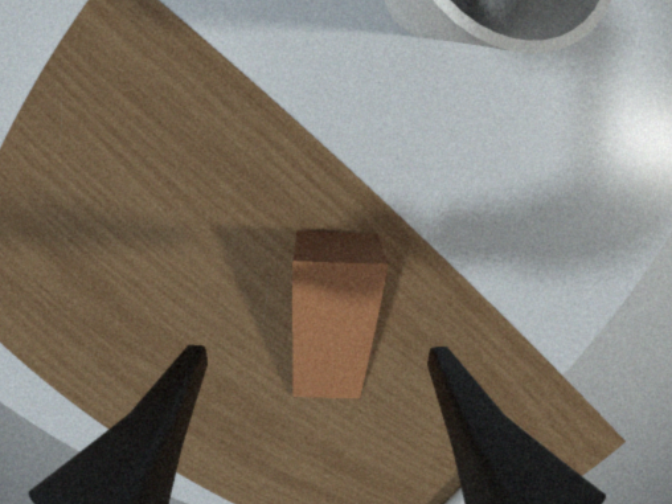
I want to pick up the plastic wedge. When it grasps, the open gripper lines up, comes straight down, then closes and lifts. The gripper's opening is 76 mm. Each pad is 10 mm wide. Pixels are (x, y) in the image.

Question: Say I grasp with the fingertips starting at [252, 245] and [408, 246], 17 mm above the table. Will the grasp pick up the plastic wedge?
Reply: Yes.
